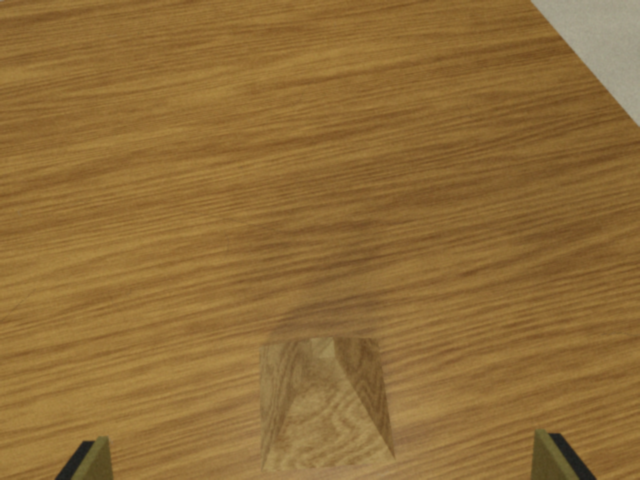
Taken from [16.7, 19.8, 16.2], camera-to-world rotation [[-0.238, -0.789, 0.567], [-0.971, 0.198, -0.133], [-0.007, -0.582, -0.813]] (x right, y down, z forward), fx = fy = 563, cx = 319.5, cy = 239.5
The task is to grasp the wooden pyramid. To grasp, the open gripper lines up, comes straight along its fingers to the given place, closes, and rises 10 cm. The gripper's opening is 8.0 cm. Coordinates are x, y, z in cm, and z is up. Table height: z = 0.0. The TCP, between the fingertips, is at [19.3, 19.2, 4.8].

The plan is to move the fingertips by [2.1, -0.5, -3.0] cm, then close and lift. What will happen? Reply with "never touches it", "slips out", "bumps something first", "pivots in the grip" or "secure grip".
slips out

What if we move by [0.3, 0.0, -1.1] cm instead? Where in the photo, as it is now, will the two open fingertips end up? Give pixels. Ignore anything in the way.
[128, 468] and [508, 461]
